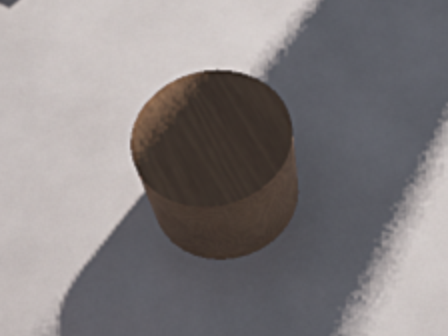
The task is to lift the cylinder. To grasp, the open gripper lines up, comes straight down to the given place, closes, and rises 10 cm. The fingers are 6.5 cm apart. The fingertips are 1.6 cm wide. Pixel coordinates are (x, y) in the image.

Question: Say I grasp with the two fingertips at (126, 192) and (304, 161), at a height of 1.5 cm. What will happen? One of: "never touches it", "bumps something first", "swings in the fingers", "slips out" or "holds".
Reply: holds
